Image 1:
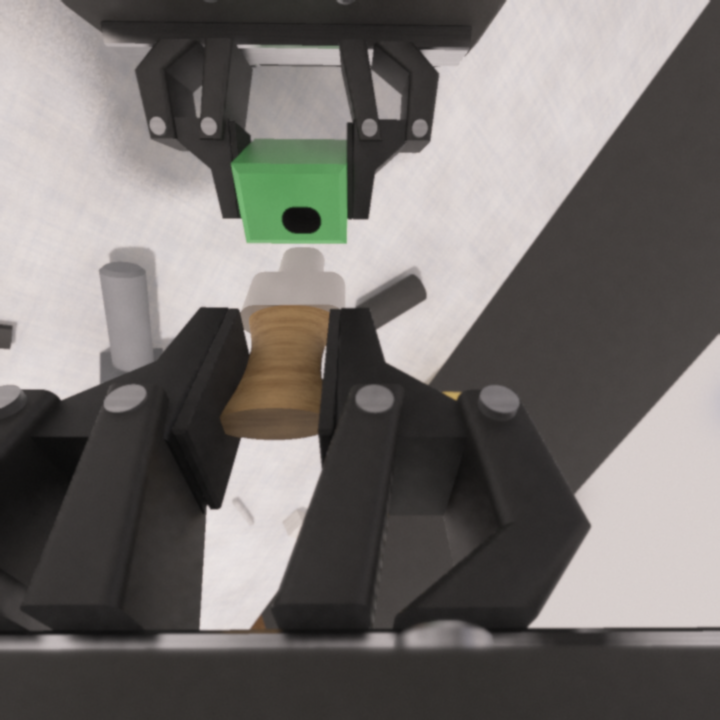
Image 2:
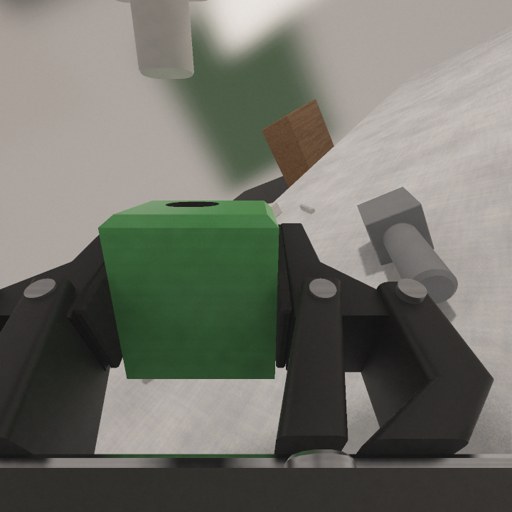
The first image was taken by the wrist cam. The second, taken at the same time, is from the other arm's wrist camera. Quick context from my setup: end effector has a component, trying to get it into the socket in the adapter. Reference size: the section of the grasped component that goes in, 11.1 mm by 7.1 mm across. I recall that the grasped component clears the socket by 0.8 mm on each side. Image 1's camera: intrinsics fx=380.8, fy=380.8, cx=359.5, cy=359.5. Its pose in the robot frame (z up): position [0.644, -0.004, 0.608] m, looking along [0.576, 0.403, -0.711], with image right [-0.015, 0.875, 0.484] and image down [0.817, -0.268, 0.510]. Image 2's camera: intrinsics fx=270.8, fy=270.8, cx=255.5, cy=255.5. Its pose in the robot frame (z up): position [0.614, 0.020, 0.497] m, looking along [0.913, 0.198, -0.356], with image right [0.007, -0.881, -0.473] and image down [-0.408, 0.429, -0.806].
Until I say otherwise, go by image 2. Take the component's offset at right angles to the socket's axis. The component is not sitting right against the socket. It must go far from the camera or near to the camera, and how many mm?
Near to the camera, by 1.0 mm.
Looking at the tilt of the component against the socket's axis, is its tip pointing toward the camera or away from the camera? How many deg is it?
Toward, 1 degree
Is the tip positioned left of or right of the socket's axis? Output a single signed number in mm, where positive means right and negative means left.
-3.2
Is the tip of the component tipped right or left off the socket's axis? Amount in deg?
Right, 1 degree
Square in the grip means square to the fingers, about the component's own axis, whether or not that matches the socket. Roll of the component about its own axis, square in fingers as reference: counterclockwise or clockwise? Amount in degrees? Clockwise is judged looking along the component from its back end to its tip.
0 degrees
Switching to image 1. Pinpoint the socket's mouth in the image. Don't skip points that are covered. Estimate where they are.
(301, 220)
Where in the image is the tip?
(303, 259)
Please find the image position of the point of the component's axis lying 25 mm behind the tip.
(294, 313)
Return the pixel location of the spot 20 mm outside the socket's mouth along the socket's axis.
(293, 247)
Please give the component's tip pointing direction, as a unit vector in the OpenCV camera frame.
[-0.03, -0.66, 0.75]
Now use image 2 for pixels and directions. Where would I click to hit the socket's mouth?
(192, 204)
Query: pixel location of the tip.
(167, 73)
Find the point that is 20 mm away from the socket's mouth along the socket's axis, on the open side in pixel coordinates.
(185, 110)
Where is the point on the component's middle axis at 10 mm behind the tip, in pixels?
(161, 14)
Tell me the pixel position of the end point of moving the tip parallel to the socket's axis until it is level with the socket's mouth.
(179, 204)
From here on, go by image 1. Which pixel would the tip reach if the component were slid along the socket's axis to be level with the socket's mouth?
(312, 221)
